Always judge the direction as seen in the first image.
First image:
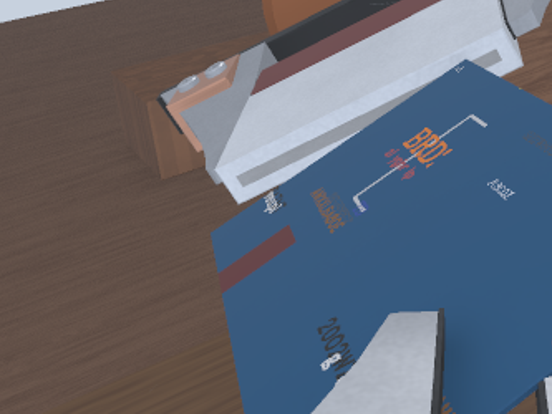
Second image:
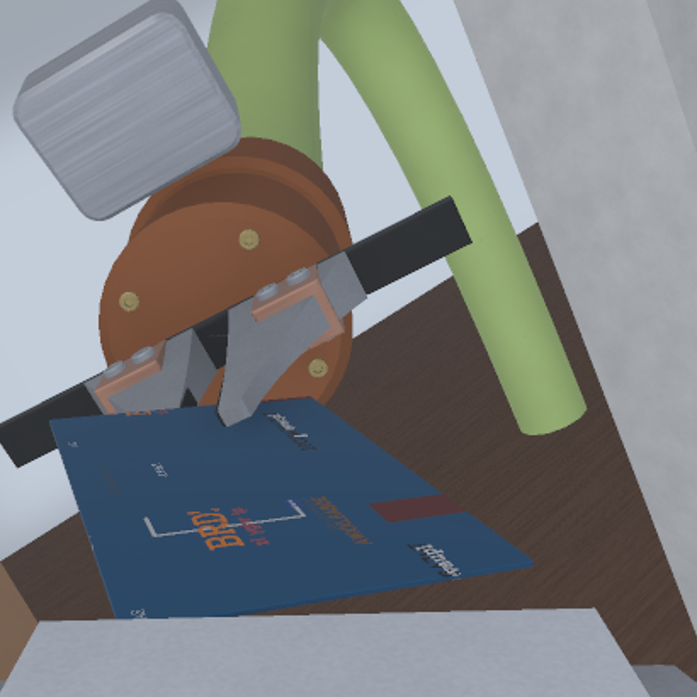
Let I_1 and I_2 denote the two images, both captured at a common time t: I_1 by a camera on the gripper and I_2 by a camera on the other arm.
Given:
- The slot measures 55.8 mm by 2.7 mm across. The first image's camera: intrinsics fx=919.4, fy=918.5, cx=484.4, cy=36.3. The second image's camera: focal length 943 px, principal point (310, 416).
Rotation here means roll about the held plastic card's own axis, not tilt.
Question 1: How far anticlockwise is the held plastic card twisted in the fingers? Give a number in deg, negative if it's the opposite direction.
+29
